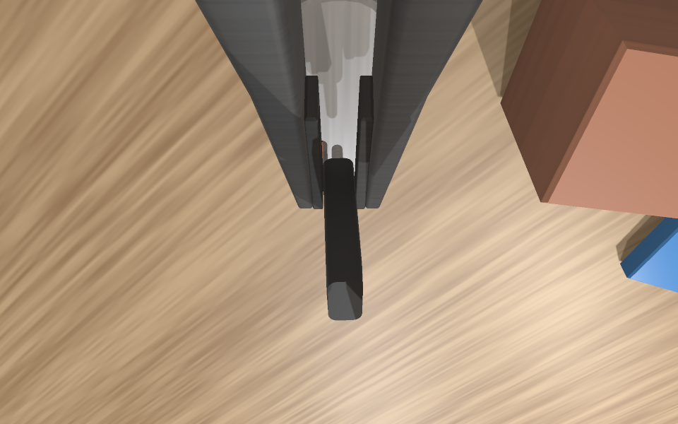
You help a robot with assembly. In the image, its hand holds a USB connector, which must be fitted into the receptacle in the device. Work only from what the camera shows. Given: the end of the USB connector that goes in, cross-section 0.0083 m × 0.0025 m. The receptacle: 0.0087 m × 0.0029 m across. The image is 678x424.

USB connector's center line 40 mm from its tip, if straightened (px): (344, 286)
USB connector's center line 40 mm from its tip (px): (344, 286)

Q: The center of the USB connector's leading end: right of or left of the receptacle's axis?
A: right

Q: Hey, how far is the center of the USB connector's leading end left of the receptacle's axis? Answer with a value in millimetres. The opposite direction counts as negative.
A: -3.7
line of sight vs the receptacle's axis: 37°
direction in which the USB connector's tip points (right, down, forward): [-0.04, -0.67, 0.74]
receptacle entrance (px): (321, 154)
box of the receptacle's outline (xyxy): [315, 140, 327, 168]

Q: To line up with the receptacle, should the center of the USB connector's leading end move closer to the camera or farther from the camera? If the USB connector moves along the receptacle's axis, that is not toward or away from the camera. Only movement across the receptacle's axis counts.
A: farther

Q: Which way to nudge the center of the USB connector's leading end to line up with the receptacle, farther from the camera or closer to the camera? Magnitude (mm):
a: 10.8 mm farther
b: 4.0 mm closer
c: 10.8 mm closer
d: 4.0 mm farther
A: d
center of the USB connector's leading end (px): (337, 158)

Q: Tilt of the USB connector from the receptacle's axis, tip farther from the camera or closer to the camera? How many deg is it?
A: 0°
